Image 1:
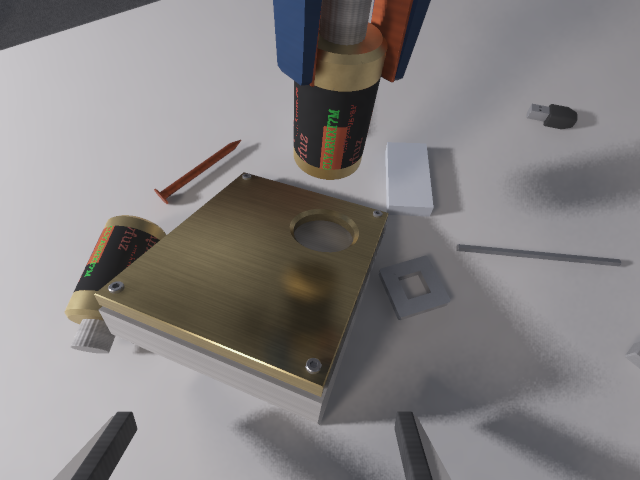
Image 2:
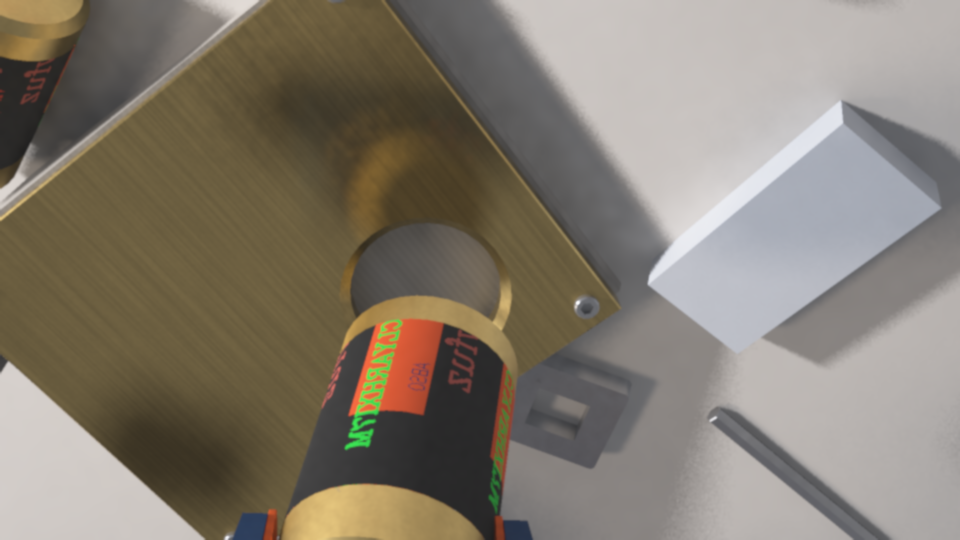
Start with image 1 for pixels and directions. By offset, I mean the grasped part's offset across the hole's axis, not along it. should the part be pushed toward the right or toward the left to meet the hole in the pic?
toward the right
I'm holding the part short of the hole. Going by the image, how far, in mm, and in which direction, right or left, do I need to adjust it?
3 mm, right
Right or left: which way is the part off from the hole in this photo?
It's off to the left.
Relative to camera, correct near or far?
Near
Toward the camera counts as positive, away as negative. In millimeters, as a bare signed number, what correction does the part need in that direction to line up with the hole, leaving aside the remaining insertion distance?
5
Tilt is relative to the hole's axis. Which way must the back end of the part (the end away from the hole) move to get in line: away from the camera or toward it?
Away from the camera
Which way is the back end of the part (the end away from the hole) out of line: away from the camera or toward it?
Toward it
